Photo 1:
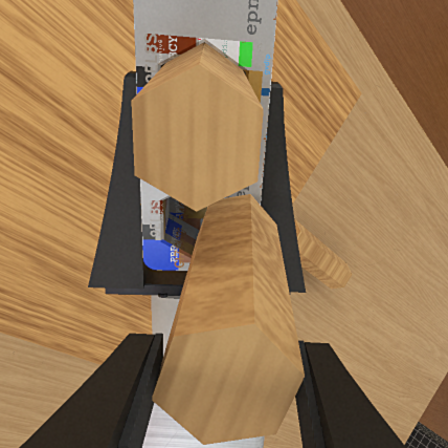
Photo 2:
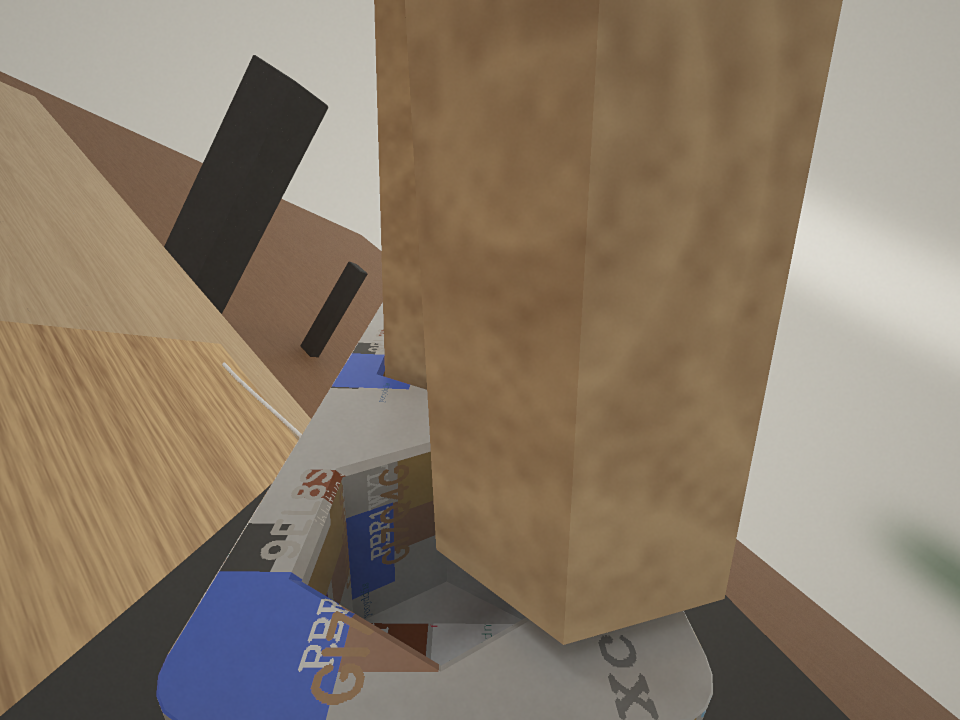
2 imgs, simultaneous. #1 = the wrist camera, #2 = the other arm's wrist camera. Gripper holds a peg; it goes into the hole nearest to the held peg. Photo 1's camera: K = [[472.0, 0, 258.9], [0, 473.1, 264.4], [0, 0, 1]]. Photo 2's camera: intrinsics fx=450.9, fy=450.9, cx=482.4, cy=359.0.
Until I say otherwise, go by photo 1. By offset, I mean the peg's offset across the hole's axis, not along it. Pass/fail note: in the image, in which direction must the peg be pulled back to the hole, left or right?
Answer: Left
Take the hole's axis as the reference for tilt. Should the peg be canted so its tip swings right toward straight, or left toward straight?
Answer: Left
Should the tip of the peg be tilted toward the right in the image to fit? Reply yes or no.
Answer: no
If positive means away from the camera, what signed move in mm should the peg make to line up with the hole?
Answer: -3.1 mm
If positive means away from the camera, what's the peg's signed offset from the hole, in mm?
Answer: +3.1 mm
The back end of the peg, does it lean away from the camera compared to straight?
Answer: No
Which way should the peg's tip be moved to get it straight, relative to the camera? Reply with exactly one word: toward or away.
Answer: toward
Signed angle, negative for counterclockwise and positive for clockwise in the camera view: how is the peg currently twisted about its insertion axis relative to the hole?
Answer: 16°
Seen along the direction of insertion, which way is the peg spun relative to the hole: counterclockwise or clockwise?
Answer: It's spun clockwise.
